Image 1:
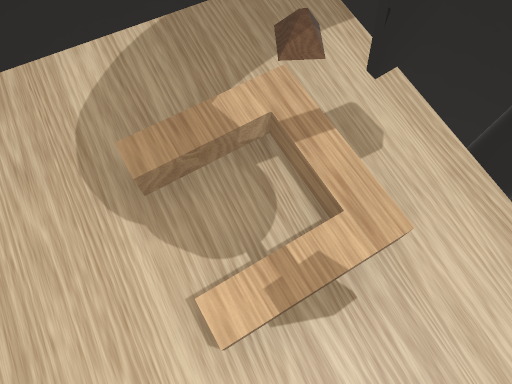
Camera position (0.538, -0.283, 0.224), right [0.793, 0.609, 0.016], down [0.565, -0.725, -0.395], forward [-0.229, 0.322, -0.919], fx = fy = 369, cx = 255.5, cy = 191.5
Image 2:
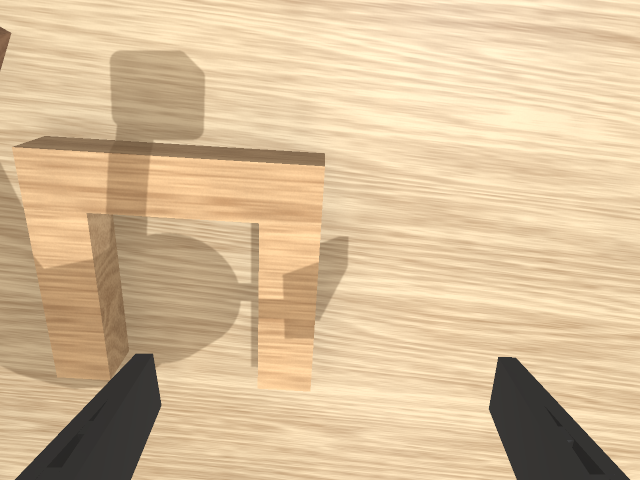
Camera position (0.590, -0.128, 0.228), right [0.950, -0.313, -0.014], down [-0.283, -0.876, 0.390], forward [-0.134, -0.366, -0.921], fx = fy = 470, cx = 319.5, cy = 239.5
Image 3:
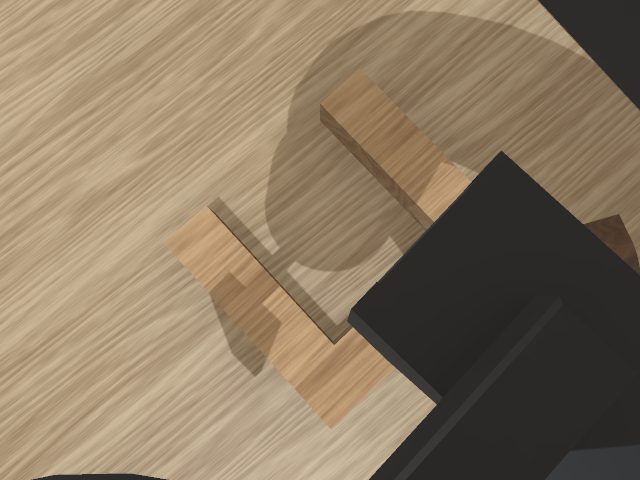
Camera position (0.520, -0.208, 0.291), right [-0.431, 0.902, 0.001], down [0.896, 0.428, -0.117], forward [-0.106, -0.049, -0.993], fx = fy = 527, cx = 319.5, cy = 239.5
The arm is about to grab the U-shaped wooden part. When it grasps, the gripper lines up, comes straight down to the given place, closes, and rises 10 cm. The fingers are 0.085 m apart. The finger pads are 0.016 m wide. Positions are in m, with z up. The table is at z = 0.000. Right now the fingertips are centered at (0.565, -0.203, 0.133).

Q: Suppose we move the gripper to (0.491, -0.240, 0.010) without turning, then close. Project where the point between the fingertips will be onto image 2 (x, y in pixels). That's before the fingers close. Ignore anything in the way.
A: (217, 316)

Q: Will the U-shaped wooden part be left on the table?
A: Yes

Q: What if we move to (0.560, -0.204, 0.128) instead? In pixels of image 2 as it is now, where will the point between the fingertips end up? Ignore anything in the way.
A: (310, 376)

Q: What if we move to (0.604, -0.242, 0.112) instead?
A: (483, 401)

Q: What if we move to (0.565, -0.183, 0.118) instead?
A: (300, 285)

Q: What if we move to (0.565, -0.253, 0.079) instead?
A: (364, 388)

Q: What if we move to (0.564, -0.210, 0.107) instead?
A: (329, 345)

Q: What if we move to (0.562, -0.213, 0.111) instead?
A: (327, 361)

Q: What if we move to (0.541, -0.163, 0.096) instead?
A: (210, 217)

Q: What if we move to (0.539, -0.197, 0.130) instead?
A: (223, 380)
